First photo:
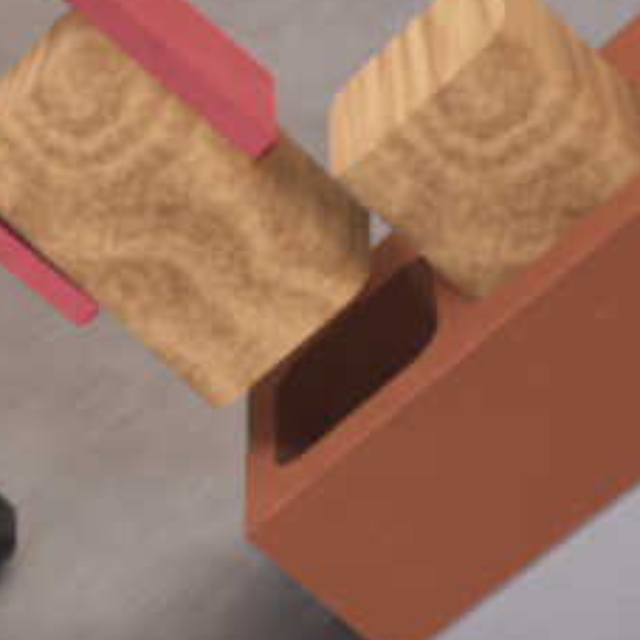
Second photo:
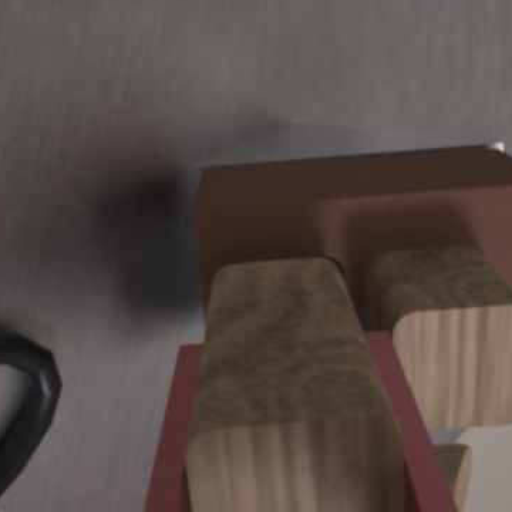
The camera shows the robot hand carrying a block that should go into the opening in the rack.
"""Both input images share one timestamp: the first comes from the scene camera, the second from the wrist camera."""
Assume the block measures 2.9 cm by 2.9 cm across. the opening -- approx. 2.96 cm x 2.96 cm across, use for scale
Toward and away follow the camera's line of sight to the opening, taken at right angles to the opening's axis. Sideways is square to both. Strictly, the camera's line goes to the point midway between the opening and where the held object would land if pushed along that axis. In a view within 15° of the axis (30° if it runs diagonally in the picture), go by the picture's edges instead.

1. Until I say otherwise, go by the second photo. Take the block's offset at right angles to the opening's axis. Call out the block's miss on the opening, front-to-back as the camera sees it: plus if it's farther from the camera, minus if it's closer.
-5 mm
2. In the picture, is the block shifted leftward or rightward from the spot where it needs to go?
It's shifted leftward.
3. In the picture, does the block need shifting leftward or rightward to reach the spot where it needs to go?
It needs shifting rightward.
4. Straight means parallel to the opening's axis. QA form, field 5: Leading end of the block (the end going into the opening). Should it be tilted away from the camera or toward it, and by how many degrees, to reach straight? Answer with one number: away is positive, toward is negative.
-3°
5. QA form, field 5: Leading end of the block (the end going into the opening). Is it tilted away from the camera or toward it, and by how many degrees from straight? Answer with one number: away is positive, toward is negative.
3°
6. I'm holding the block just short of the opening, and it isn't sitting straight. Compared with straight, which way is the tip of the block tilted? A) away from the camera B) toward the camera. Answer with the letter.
A
